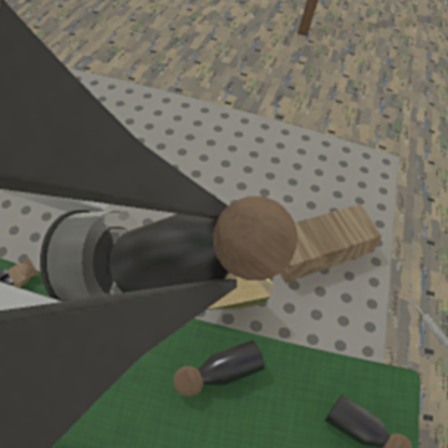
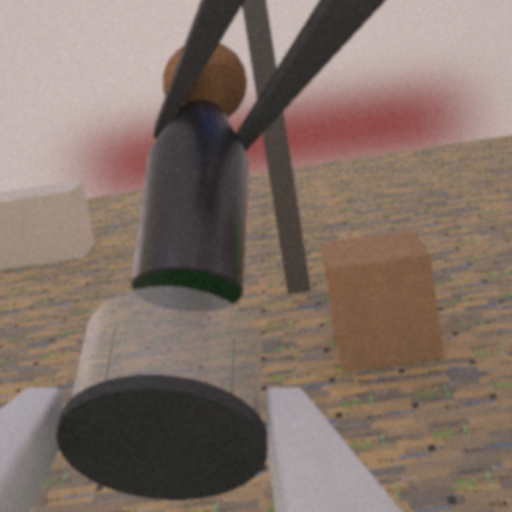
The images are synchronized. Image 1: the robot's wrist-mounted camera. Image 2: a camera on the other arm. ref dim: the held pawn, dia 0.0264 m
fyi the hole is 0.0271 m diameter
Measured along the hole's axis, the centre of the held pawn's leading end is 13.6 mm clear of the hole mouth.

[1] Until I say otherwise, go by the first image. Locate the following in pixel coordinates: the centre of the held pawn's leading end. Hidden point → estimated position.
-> x=140, y=265

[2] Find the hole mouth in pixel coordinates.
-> x=118, y=261

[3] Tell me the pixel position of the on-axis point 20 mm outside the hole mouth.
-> x=156, y=262

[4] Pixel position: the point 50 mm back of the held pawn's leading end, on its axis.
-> x=228, y=244

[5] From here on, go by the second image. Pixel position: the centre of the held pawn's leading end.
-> x=186, y=291

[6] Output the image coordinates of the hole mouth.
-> x=173, y=343

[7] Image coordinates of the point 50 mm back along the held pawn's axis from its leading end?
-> x=201, y=116

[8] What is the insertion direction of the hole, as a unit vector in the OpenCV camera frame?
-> [-0.05, 0.62, -0.79]

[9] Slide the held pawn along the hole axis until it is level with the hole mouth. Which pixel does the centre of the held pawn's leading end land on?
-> x=181, y=340

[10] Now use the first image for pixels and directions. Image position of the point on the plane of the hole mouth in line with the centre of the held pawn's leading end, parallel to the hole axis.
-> x=114, y=265

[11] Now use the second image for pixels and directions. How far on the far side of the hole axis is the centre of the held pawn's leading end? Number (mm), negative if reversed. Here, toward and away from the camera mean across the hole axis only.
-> -1.2

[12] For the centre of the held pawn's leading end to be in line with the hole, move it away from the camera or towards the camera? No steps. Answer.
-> Away

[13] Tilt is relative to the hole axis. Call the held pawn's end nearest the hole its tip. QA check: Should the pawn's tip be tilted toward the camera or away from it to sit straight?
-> The tip should be tilted 17° toward the camera.

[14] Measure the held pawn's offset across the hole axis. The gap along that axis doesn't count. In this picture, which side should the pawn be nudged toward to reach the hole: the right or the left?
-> It should be nudged toward the left.
